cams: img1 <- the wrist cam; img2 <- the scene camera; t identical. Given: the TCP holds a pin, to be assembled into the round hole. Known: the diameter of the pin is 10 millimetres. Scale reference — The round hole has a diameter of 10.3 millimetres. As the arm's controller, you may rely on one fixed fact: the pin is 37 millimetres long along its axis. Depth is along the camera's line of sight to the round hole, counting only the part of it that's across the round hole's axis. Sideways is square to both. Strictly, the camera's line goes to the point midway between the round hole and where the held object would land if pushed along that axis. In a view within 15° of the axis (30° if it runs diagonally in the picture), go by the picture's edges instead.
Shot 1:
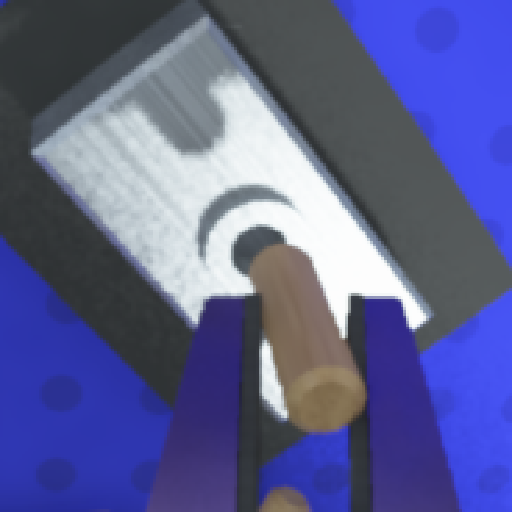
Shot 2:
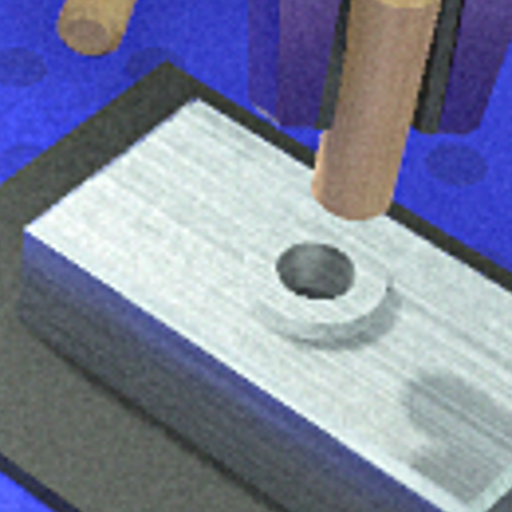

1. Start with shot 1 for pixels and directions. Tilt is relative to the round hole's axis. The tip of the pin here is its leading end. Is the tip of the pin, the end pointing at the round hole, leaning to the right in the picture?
Yes
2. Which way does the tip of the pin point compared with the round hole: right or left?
Right
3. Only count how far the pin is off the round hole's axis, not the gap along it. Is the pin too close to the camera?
Yes.
